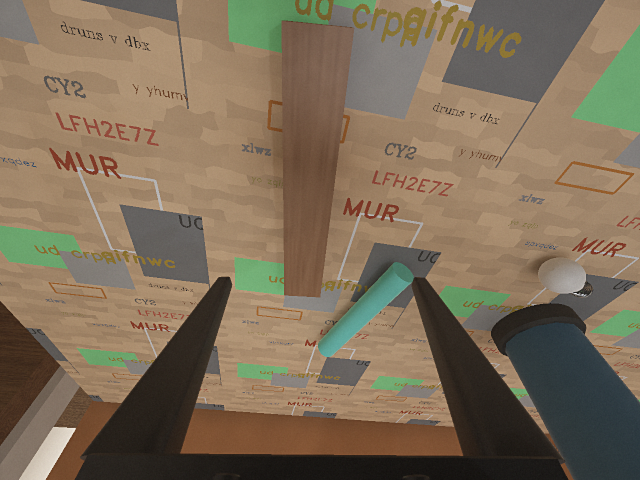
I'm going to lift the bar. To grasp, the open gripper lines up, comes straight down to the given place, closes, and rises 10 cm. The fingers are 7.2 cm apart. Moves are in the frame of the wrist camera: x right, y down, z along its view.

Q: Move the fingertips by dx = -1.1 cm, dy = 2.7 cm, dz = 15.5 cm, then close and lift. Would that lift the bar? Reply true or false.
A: true

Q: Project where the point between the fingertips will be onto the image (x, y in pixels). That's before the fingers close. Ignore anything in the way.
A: (309, 284)

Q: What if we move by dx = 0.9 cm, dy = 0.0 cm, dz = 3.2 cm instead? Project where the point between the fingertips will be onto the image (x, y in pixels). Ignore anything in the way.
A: (339, 271)

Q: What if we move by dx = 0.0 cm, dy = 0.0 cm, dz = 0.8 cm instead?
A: (321, 278)
